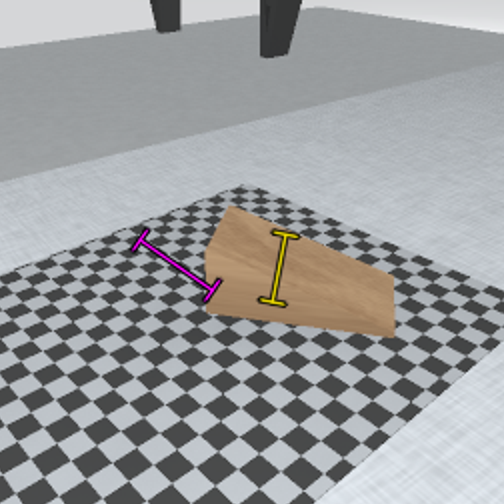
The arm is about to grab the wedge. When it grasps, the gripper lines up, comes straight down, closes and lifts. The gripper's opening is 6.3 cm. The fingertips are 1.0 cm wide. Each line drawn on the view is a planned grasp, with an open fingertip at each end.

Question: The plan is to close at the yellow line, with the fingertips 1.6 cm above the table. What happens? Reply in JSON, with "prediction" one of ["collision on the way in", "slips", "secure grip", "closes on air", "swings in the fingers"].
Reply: {"prediction": "secure grip"}
